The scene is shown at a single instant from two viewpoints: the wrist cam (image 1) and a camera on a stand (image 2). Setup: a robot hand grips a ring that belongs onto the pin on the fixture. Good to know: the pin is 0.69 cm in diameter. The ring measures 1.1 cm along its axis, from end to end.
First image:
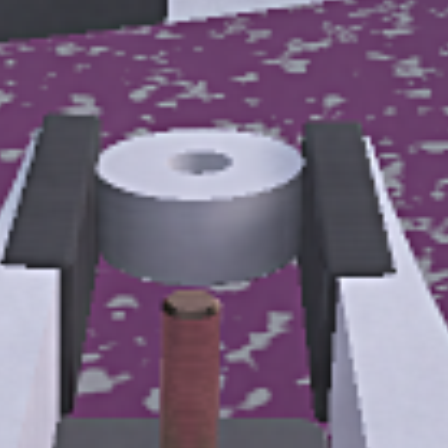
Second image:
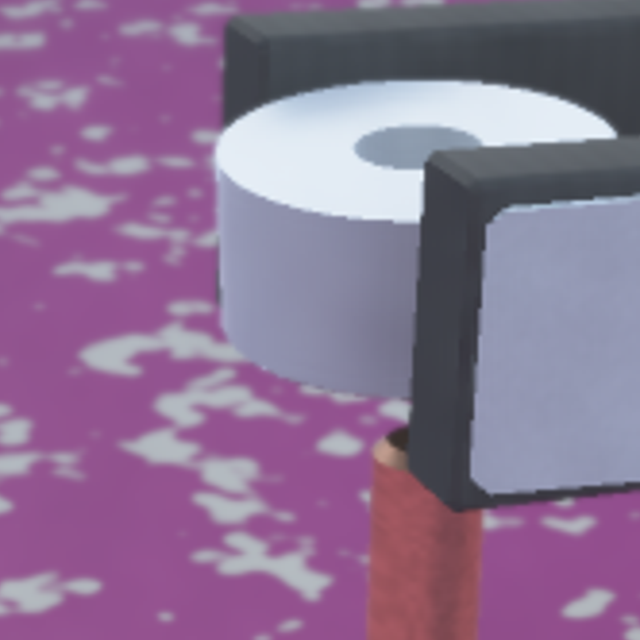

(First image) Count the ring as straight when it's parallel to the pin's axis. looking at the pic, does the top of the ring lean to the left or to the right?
left

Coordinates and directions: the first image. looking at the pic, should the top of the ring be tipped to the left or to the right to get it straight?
right

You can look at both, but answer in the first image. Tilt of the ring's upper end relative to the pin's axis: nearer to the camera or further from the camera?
Further

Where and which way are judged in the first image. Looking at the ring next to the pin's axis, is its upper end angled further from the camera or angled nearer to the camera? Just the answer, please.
Further

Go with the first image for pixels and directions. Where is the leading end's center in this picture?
(200, 245)

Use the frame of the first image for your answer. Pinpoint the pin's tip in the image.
(191, 299)

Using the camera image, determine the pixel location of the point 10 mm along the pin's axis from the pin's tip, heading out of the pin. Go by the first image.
(192, 226)

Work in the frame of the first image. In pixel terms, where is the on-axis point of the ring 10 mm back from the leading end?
(199, 167)

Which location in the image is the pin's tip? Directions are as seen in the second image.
(430, 439)

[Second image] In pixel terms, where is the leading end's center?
(419, 321)

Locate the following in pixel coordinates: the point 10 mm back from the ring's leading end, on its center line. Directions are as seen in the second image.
(418, 158)

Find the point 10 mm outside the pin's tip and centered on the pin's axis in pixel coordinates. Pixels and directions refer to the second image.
(437, 279)

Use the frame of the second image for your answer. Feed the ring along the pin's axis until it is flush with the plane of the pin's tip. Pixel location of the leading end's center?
(414, 434)

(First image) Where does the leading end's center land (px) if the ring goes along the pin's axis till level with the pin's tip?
(199, 297)

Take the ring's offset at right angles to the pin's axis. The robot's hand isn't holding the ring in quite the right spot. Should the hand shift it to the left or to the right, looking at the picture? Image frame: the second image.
It should shift it to the right.

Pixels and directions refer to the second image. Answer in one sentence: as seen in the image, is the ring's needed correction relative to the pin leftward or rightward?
Its needed correction is rightward.

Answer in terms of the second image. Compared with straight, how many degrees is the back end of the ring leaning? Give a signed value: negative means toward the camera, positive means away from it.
-3°

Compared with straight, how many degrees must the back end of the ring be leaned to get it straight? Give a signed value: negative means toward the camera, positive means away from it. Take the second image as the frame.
+3°
